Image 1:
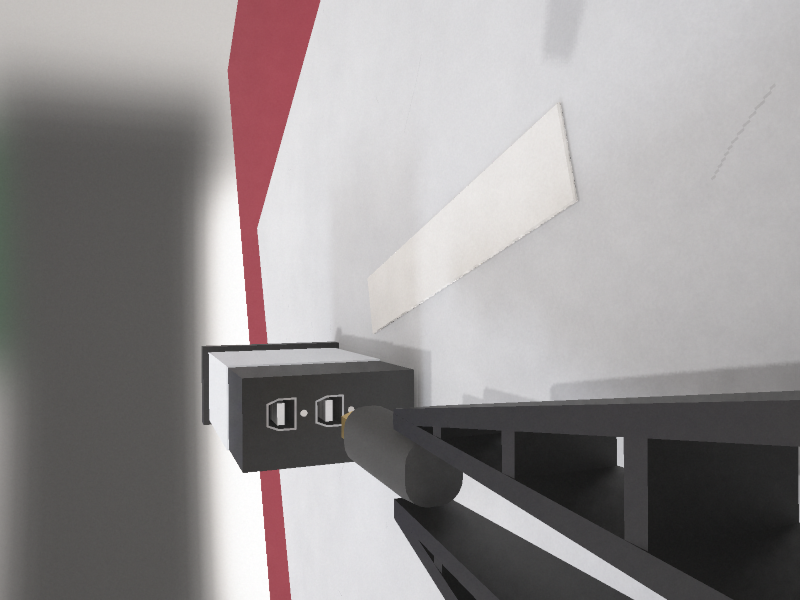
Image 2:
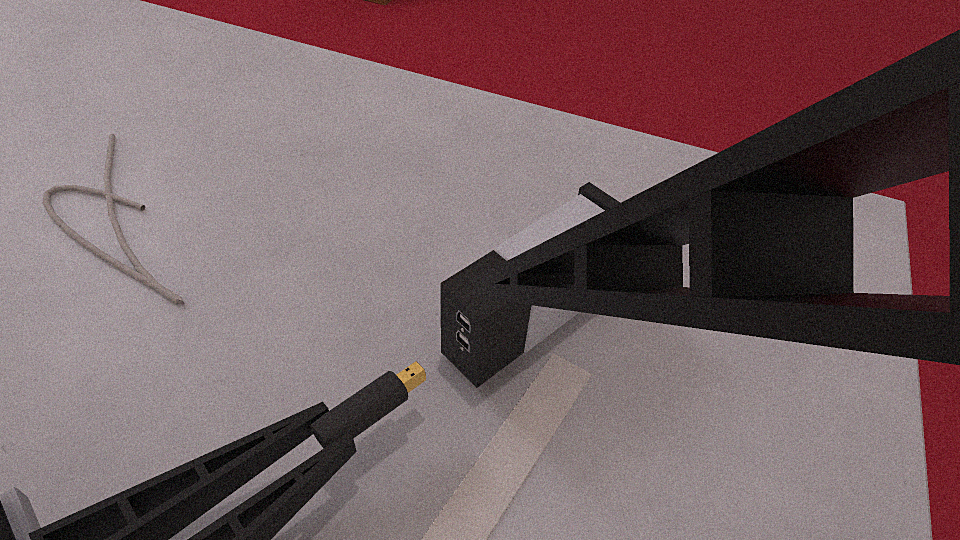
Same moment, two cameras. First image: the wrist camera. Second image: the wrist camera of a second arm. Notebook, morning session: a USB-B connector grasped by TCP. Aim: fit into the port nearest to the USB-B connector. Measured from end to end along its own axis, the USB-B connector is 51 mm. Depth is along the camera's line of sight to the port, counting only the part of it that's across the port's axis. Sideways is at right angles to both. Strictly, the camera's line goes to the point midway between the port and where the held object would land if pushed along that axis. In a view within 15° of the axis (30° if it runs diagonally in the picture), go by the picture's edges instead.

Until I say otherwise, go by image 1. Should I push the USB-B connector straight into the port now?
Yes. It's lined up and straight, so guide it straight in.
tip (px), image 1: x=354, y=425
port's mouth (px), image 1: x=329, y=411
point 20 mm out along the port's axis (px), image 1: x=349, y=422
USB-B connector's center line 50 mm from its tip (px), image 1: x=431, y=470
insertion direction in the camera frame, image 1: [-0.37, 0.00, 0.93]
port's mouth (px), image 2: x=462, y=340
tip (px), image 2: x=420, y=369
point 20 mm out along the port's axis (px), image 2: x=428, y=363
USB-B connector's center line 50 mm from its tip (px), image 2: x=322, y=437
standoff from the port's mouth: 24.5 mm
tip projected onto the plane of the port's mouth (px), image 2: x=462, y=340
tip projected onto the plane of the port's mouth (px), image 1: x=329, y=411
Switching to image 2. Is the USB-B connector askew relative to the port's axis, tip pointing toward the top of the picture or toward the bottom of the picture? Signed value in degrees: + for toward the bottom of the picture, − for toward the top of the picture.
-0.1
